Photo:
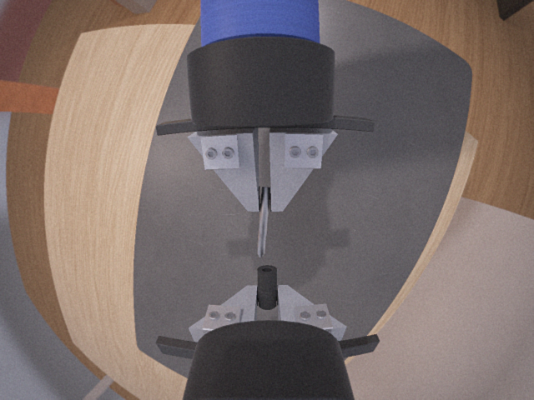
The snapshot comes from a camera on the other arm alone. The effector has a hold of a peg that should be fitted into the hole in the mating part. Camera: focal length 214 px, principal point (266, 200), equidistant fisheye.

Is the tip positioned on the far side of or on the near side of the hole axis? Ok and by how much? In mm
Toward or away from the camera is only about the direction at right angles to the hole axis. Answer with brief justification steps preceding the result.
Tip at (260, 257), hole at (267, 269)
Gap along the axis ≈ 5.0 mm
Pushed straight in, it lands at (260, 264)
Its miss has a component of 5.3 px to the far side
Scale that way ≈ 0.66 px/mm
Offset = 5.3 / 0.66 = 8.0 mm
=> 8.0 mm to the far side
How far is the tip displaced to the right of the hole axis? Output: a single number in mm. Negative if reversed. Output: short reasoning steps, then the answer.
Tip at (260, 257), hole at (267, 269)
Gap along the axis ≈ 5.0 mm
Pushed straight in, it lands at (260, 264)
Its miss has a component of 6.2 px left
Scale that way ≈ 1.58 px/mm
Offset = 6.2 / 1.58 = 3.9 mm
=> -3.9
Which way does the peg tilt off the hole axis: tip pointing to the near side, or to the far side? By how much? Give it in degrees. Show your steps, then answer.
If it were straight, the peg would be seen about 67° from end-on
It's seen about 68° from end-on
Its rear end leans 68 - 67 = 1° to the far side, so its tip points to the near side
=> 1° to the near side
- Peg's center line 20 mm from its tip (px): (263, 227)
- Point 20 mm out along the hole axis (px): (266, 238)
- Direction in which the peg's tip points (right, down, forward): [-0.08, 0.99, 0.12]
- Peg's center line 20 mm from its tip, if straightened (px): (260, 227)
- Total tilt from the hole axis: 5°
